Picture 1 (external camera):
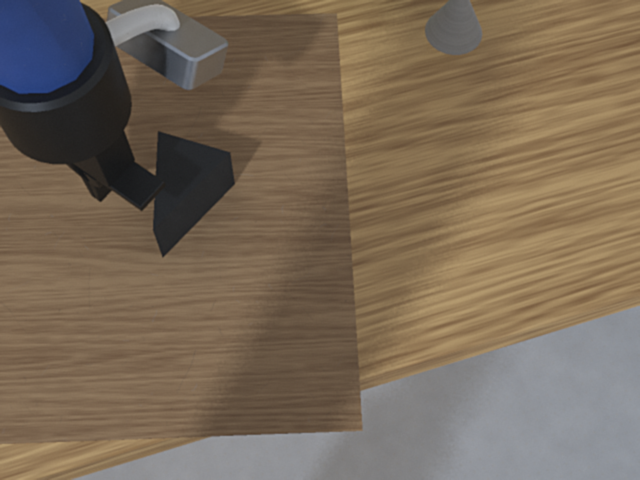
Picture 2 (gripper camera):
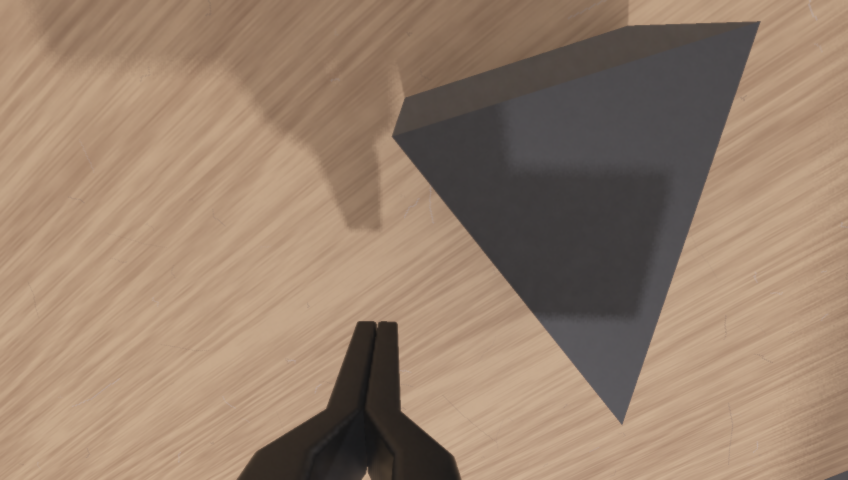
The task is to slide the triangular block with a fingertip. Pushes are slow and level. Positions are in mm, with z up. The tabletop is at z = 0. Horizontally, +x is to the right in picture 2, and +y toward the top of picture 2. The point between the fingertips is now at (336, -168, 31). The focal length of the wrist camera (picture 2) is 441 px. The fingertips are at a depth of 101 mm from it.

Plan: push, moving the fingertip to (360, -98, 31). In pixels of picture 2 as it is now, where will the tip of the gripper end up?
(512, 10)

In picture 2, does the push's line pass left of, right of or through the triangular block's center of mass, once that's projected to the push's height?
Left of it

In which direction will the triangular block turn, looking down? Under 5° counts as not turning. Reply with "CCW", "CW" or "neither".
CW
